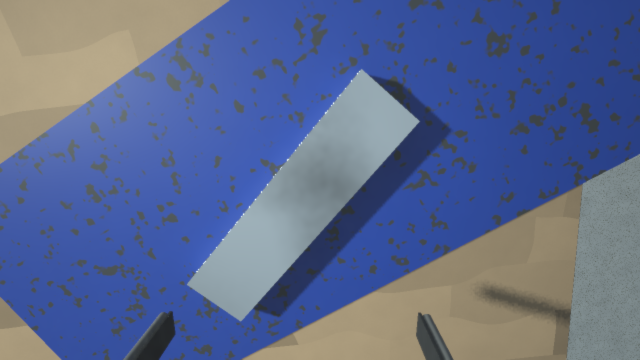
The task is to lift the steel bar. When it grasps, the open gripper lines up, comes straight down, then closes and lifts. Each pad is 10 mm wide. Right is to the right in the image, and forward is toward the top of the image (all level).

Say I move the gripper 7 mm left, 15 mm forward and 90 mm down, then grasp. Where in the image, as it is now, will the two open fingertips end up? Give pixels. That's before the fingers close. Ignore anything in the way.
[229, 205] and [365, 206]

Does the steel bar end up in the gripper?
No
